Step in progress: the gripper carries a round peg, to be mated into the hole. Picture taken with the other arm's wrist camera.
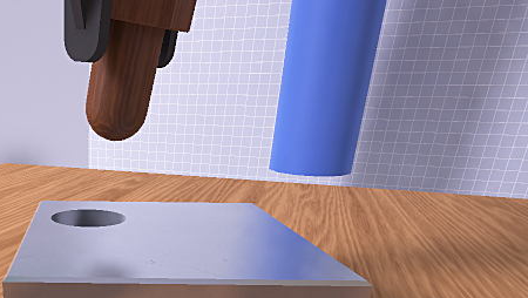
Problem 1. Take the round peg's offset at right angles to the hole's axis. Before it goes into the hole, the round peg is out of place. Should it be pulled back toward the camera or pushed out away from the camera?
Pulled back
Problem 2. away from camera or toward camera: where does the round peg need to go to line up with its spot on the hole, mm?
toward camera, 16 mm
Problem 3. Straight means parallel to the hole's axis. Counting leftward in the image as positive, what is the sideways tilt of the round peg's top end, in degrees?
-9°
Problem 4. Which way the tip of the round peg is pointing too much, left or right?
It points too much to the left.
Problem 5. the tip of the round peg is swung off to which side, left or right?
left
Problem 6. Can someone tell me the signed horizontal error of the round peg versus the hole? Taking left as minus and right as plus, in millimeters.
+7 mm
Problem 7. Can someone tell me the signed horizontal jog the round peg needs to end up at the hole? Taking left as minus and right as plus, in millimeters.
-7 mm
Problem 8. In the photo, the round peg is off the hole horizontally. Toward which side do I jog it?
The left side
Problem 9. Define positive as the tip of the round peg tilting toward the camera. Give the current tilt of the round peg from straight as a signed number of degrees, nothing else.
-8
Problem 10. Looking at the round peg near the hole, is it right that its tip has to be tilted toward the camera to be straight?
Yes
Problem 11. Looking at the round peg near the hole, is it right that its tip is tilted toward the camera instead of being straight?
No
